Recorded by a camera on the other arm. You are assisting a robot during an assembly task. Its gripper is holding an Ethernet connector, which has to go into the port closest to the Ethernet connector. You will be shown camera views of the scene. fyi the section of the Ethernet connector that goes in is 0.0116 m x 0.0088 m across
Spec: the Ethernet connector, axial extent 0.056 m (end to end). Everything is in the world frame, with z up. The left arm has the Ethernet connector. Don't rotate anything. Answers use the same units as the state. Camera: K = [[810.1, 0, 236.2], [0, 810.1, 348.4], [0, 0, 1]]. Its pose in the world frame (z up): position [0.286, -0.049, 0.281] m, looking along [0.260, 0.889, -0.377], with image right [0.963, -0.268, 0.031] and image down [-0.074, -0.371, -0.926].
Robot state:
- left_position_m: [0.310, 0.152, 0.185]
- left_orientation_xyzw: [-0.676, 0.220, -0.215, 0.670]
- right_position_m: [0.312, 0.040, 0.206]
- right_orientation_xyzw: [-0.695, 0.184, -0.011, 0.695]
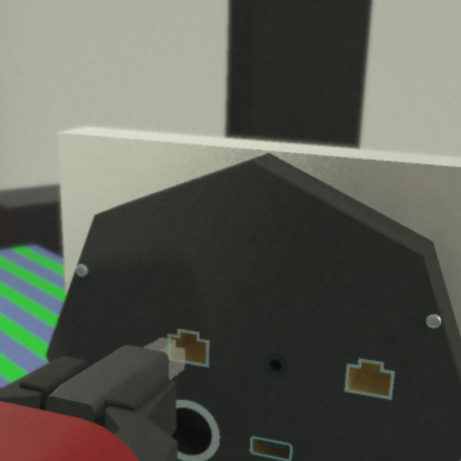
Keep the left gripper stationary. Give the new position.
[0.310, 0.152, 0.185]
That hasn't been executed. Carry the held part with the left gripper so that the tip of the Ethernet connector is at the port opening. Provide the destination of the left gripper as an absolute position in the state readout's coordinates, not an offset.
[0.317, 0.155, 0.185]
